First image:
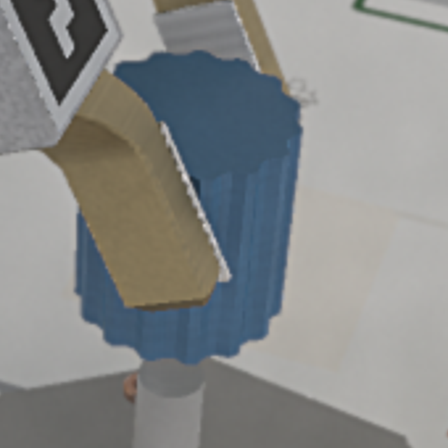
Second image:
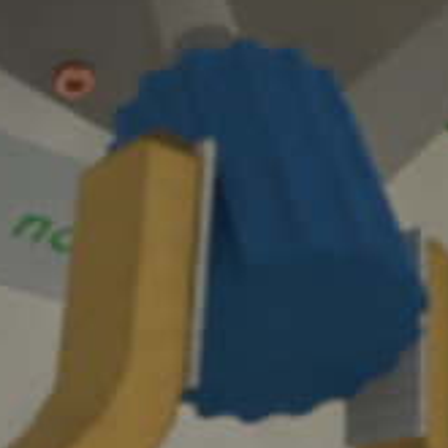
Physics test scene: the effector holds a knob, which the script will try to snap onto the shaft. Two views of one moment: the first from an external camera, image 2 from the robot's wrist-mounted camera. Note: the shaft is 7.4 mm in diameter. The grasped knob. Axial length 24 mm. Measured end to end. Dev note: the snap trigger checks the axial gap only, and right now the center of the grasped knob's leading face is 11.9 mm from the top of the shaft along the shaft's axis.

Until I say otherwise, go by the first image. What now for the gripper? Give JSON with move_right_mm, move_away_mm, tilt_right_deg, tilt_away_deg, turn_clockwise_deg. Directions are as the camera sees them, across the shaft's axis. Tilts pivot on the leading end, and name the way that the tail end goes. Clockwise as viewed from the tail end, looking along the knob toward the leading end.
{"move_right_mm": -0.1, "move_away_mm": 0.0, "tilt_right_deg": 0, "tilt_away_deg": 0, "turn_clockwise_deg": 0}
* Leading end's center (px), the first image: (178, 292)
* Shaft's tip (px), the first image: (171, 374)
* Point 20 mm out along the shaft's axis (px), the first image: (181, 234)
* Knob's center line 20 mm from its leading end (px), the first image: (190, 142)
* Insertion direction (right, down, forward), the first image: [-0.07, 0.81, 0.58]
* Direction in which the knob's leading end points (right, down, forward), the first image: [-0.07, 0.81, 0.58]
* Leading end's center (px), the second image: (231, 137)
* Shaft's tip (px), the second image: (205, 55)
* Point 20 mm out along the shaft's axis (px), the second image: (250, 201)
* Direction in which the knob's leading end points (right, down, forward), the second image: [-0.30, -0.75, 0.58]
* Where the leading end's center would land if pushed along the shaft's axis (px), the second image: (206, 54)
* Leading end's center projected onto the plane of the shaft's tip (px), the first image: (172, 374)
